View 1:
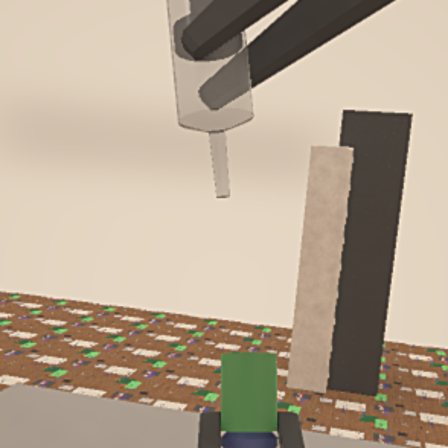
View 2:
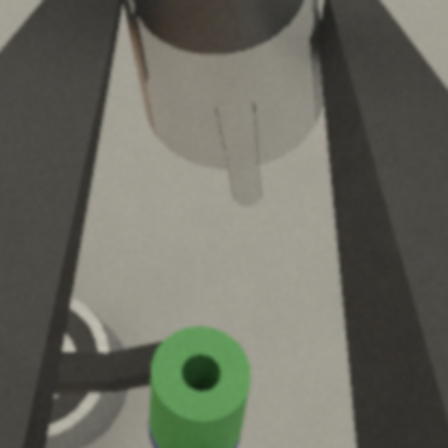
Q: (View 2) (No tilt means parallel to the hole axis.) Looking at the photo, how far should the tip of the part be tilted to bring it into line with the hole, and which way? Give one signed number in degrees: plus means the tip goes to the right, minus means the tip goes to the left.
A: -8°

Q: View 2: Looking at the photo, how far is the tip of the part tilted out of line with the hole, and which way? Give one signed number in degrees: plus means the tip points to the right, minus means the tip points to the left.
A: 8°

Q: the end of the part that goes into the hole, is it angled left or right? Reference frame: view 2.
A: right

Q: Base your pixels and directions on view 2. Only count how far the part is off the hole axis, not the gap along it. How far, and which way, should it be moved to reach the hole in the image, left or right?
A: 2.9 mm left

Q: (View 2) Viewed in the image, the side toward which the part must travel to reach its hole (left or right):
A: Left

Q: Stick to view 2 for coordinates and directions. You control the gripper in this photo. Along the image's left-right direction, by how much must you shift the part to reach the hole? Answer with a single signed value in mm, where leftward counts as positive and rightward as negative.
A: +2.9 mm

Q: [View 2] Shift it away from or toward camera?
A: Toward

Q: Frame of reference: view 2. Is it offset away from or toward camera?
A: Away

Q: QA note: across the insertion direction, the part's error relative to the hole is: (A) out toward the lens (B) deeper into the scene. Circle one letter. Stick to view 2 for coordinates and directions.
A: B

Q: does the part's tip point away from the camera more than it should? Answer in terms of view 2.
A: no
